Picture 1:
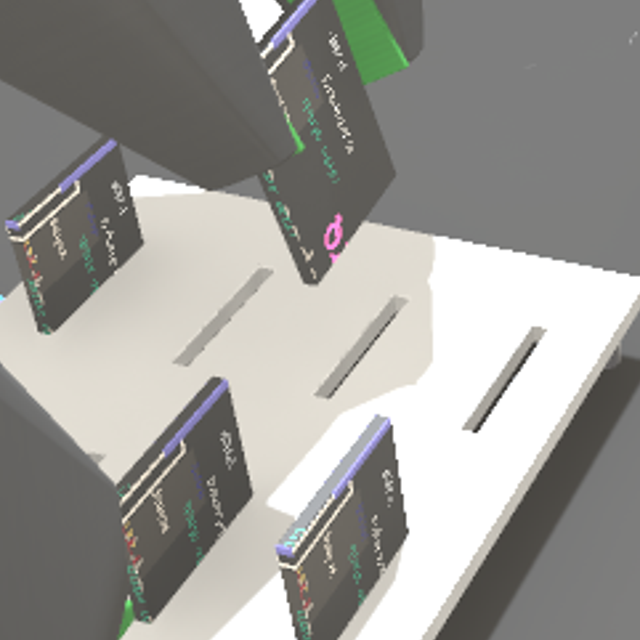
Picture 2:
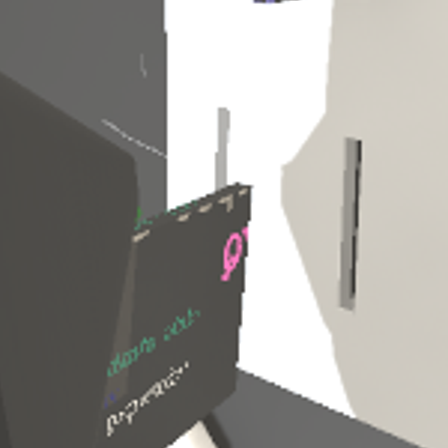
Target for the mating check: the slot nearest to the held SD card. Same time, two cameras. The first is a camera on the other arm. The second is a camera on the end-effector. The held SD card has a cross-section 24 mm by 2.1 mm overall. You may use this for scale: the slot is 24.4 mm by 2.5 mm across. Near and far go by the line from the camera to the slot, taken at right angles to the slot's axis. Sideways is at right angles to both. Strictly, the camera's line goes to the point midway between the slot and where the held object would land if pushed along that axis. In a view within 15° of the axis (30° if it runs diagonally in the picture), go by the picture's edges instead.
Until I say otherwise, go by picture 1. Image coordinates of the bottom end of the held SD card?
(352, 229)
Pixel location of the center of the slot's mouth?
(362, 344)
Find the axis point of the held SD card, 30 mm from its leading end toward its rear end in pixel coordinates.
(278, 43)
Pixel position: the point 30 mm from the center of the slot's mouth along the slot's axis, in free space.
(334, 168)
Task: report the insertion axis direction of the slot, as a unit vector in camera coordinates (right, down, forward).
[-0.01, 0.78, 0.62]
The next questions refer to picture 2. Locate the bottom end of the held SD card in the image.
(237, 287)
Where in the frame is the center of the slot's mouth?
(348, 226)
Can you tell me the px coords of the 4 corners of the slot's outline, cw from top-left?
(344, 137), (360, 141), (352, 312), (337, 307)
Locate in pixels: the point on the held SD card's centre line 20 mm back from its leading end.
(113, 364)
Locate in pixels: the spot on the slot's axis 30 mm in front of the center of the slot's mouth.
(184, 329)
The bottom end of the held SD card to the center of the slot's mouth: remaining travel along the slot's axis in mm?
20 mm
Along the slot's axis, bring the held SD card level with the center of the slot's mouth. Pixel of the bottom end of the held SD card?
(340, 224)
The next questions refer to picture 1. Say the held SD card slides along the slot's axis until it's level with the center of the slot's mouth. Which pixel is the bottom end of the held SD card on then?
(370, 346)
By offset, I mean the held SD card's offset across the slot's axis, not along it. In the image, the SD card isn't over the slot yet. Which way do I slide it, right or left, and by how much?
Left, 1 mm
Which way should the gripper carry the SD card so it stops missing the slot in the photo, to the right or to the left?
It should carry it to the left.
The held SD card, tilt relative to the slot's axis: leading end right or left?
right
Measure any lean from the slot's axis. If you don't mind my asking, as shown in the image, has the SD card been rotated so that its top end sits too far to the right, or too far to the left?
Its top end sits 10° too far to the left.
